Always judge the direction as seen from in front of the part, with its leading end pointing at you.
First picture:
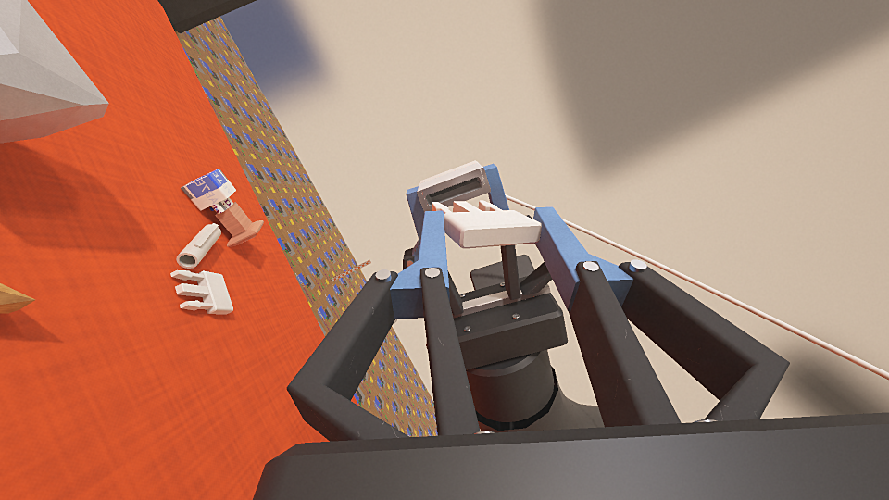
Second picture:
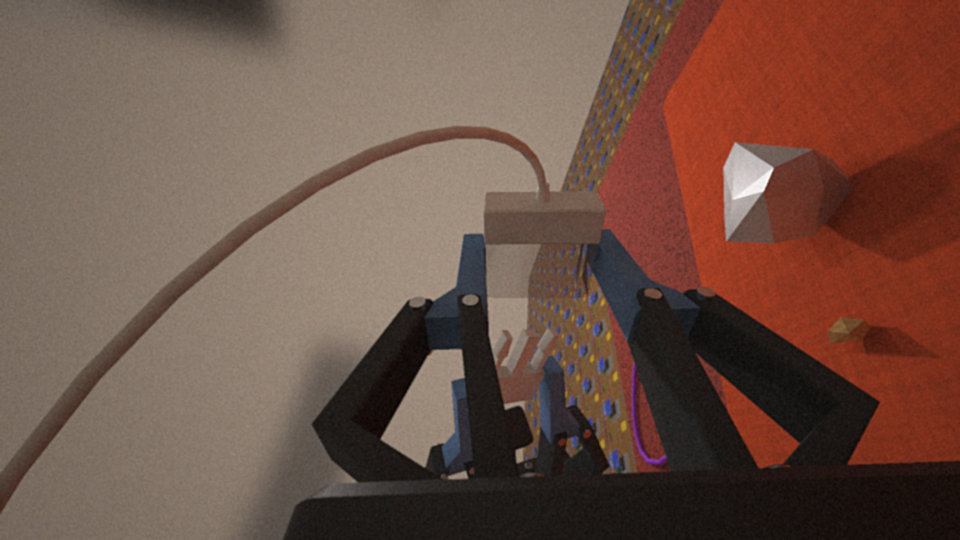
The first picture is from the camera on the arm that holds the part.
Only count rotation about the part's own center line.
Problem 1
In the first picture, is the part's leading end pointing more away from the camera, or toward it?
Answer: Away
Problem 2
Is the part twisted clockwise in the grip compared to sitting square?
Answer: No
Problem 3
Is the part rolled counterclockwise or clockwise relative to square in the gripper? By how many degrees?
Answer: Counterclockwise, 5.2°
